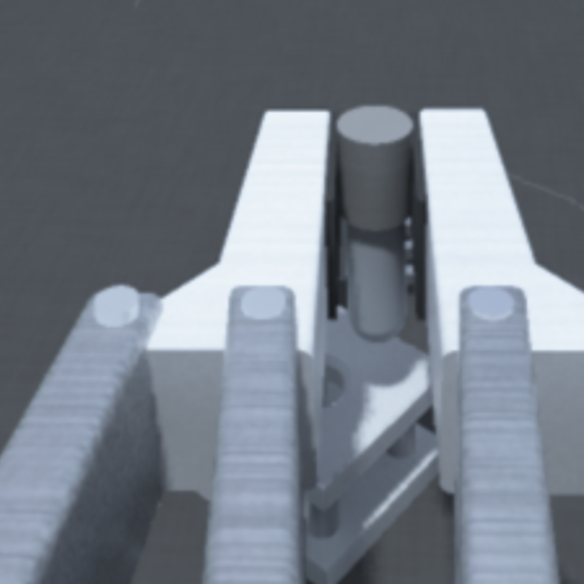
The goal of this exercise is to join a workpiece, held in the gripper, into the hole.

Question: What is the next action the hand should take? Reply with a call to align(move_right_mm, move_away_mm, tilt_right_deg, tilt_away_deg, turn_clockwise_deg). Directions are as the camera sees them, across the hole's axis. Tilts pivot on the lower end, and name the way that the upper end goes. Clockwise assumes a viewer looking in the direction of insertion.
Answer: align(-9.7, 0.4, 0, 0, 0)
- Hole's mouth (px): [314, 379]
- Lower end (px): [377, 335]
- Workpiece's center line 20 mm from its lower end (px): [375, 223]
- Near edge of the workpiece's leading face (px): [377, 344]
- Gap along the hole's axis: 8.7 mm
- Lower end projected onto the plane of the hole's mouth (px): [377, 380]
